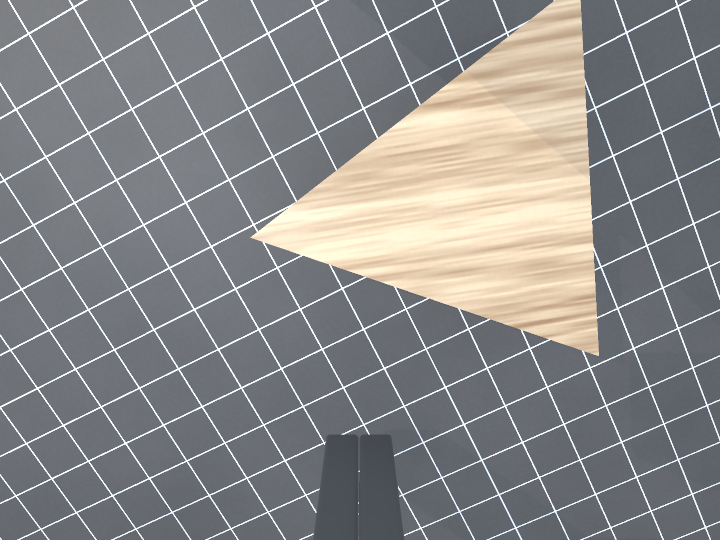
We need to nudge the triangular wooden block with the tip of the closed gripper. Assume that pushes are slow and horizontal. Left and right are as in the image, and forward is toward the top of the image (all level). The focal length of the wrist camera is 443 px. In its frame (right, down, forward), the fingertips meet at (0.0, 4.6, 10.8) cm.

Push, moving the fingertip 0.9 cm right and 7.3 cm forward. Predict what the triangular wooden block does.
It slides, and turns clockwise by about 40° (seen from above).

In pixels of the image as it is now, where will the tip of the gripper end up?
(401, 151)

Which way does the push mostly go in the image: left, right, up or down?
up

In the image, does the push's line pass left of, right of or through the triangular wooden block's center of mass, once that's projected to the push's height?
Left of it
